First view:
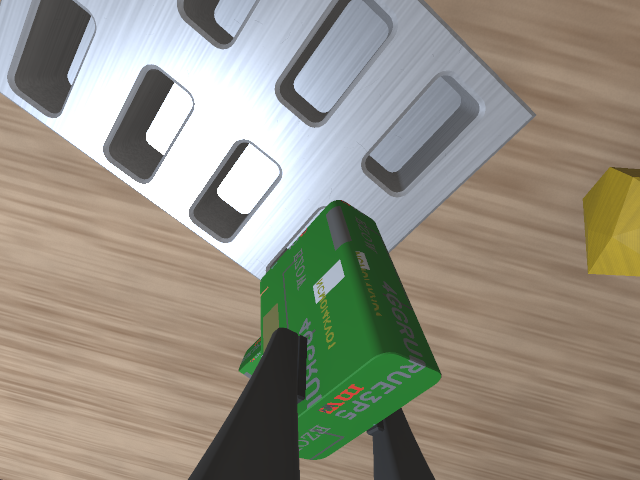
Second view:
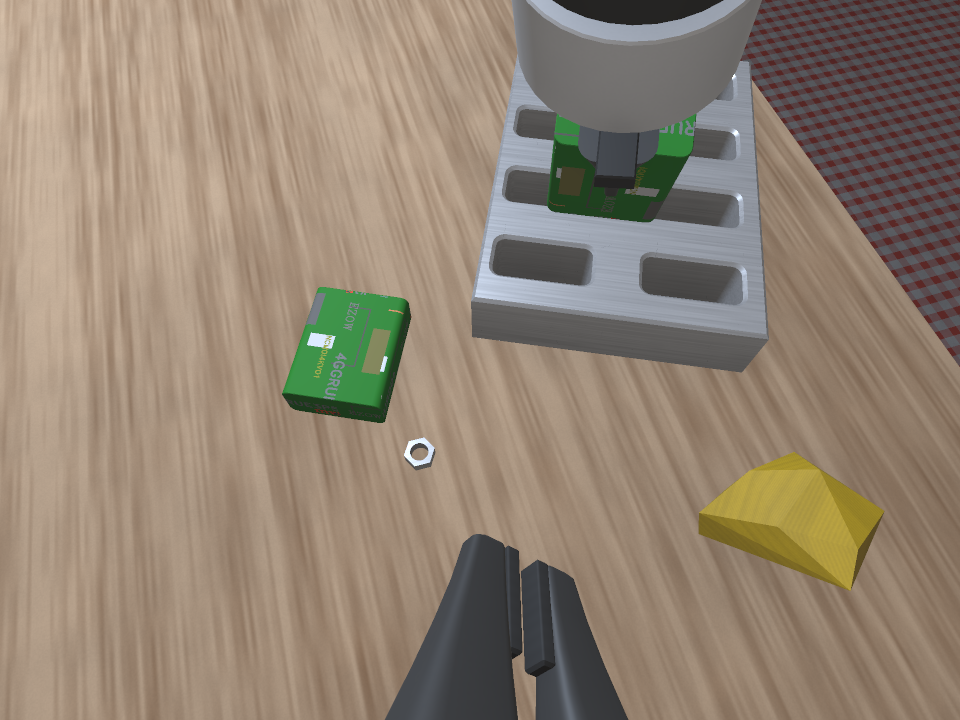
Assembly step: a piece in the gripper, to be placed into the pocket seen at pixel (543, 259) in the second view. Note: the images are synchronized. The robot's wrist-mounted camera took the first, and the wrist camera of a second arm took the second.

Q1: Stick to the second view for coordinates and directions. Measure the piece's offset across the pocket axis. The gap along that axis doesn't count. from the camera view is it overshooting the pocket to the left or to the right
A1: to the right
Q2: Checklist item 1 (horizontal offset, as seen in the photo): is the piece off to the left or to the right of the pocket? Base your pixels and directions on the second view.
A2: Right
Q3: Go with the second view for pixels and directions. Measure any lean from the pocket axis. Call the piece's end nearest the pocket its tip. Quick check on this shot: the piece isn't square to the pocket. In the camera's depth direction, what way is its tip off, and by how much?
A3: Away from the camera, 18.6°
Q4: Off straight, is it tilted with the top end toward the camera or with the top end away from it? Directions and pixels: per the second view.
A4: Top toward
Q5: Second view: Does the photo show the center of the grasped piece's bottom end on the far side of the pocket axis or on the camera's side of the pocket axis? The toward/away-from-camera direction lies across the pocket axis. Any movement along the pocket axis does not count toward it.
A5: far side
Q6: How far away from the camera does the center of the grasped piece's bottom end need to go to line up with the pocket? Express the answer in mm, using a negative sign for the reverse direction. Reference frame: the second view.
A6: -9.5
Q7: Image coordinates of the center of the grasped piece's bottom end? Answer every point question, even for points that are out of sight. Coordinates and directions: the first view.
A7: (316,255)
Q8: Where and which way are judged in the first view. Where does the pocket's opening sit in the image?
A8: (311,254)
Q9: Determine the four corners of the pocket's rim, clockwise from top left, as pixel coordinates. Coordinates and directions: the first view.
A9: (325,205), (361,234), (299,297), (265,272)
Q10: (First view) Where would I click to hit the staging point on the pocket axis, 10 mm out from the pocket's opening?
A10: (308,264)
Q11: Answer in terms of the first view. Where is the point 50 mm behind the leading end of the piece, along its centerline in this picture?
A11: (339,376)
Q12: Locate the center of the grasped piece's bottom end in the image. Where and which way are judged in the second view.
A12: (602,194)
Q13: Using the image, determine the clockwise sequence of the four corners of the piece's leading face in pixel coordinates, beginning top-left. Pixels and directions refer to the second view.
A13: (551,166), (659,178), (654,224), (545,211)
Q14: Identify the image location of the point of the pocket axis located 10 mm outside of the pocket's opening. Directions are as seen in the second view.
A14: (545,247)
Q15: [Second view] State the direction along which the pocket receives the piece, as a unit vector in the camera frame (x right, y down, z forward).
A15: [-0.01, 0.46, 0.89]
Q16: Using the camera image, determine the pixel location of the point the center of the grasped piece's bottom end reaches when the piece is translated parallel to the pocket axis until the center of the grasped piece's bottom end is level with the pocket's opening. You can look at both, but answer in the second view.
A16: (588,252)
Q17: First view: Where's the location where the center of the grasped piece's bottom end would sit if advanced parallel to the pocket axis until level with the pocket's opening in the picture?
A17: (326,213)
